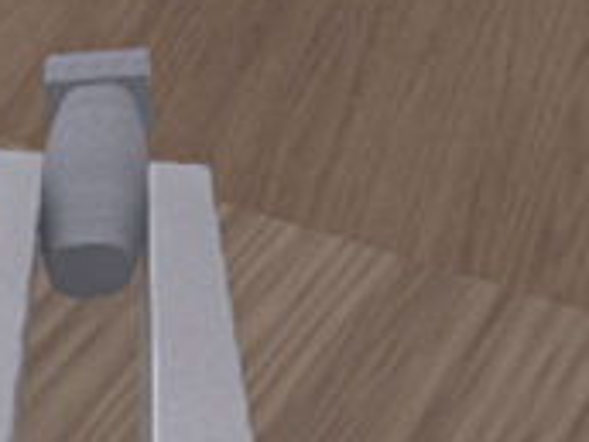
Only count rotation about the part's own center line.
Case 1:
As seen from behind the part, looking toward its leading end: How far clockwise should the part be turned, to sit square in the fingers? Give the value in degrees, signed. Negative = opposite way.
9.4

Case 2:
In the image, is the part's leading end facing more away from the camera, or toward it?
away

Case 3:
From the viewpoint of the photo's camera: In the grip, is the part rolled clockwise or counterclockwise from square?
counterclockwise
